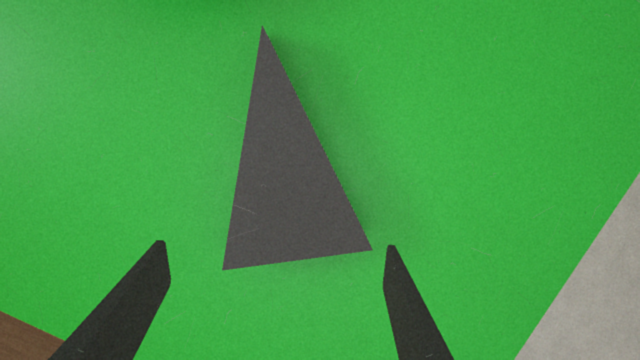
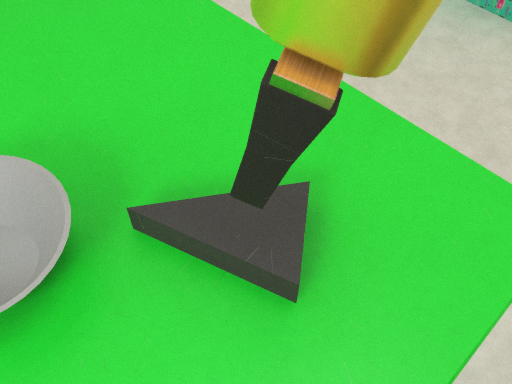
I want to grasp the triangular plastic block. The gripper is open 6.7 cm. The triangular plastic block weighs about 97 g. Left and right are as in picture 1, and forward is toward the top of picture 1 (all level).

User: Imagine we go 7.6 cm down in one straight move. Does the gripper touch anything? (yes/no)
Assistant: yes
